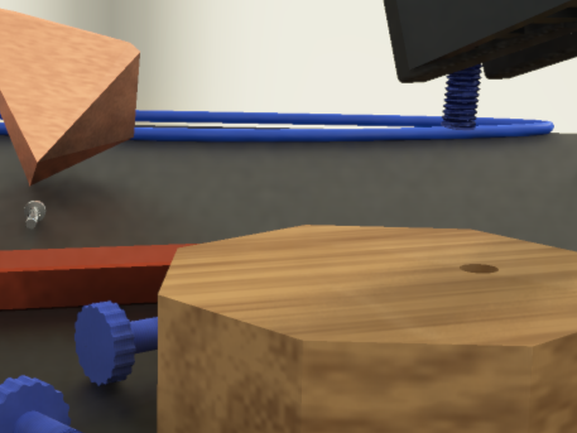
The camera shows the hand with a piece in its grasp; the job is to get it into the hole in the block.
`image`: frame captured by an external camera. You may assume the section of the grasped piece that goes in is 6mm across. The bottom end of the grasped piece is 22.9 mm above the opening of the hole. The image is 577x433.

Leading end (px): (458, 127)
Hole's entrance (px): (479, 268)
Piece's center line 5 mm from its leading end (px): (461, 97)
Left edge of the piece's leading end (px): (440, 125)
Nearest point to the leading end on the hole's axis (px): (486, 131)
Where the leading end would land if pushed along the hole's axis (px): (451, 261)
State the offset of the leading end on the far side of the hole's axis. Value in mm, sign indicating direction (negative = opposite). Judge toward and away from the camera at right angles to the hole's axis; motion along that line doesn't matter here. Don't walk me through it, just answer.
3.9
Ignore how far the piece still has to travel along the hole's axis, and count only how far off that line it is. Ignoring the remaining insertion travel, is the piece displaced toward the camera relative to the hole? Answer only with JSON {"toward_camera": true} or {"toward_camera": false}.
{"toward_camera": false}
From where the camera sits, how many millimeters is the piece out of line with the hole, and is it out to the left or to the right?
4.6 mm, to the left
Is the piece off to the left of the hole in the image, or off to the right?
It's off to the left.
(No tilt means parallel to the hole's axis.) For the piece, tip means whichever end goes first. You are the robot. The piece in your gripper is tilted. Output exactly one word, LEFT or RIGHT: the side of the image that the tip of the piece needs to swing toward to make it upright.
RIGHT
